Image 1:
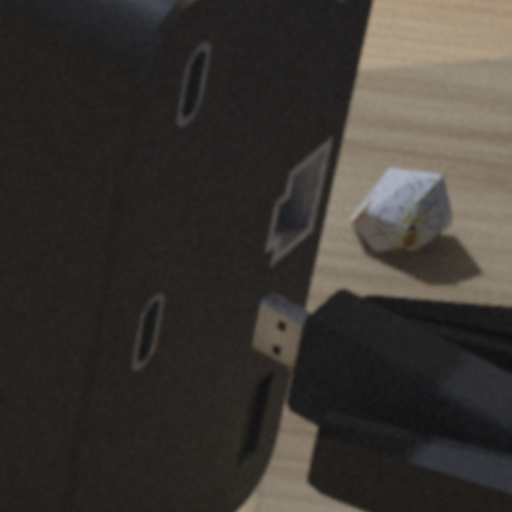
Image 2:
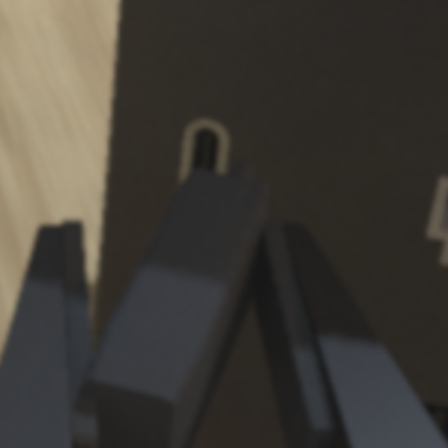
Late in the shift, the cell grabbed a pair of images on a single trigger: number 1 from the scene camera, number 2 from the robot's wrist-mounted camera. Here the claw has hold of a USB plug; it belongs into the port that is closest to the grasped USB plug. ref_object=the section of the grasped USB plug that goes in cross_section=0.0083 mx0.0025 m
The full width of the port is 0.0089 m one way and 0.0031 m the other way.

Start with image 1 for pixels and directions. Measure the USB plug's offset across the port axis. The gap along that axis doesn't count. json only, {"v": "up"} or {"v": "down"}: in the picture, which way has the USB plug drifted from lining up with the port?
{"v": "up"}

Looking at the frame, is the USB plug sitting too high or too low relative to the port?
Too high

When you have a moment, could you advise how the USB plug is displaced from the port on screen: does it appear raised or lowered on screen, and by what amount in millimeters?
Raised, 7.4 mm

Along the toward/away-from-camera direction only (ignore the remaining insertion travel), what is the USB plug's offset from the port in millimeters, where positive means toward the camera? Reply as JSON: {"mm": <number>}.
{"mm": -1.8}

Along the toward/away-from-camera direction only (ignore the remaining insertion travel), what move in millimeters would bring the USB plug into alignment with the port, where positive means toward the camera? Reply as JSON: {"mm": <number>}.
{"mm": 1.8}

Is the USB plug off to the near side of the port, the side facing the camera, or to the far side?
far
